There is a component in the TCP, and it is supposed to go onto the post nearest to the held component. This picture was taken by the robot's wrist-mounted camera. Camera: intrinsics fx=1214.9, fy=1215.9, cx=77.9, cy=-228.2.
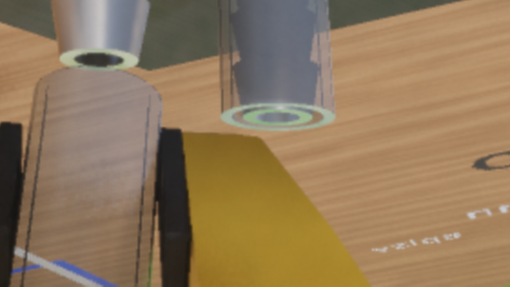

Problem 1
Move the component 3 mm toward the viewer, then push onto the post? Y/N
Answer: No. Swing the component's back end 4 degrees to the right and 13 degrees away from the viewer, pivoting on its leading end. Then make that move, and slide it straight on.

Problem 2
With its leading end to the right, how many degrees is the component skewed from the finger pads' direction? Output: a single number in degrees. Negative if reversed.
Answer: 4
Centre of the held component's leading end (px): x=98, y=96
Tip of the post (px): x=98, y=59
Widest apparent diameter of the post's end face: 78 px
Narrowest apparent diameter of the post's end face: 22 px
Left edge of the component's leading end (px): x=34, y=90
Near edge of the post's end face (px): x=99, y=48
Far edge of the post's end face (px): x=98, y=70
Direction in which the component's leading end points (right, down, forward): [0.10, -0.74, 0.67]
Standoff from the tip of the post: 3 mm
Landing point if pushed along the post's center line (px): x=98, y=67
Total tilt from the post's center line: 14 degrees
